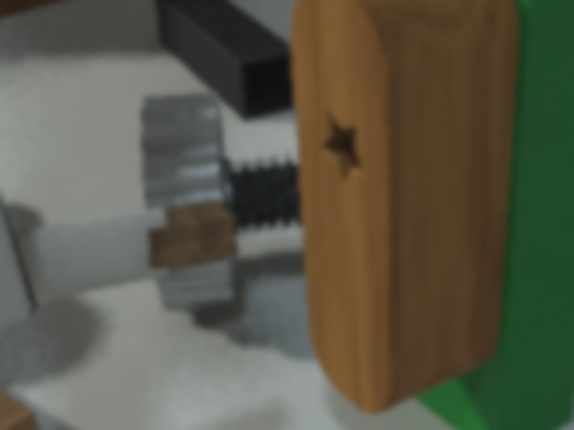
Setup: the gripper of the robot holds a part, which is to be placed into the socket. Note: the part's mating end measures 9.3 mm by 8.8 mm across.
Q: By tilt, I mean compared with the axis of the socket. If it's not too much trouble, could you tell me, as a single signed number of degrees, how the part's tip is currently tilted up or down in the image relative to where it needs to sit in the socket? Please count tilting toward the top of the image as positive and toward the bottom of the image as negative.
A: -9°
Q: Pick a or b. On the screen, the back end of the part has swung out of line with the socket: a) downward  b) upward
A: b
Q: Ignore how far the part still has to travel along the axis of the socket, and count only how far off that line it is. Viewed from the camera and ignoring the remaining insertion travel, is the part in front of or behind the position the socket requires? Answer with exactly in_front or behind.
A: behind
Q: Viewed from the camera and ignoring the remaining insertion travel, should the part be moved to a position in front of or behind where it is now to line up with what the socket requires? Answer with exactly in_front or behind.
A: in_front
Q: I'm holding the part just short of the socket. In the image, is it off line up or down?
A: down
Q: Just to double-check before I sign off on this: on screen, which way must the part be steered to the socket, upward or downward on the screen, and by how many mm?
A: Upward, 5.4 mm
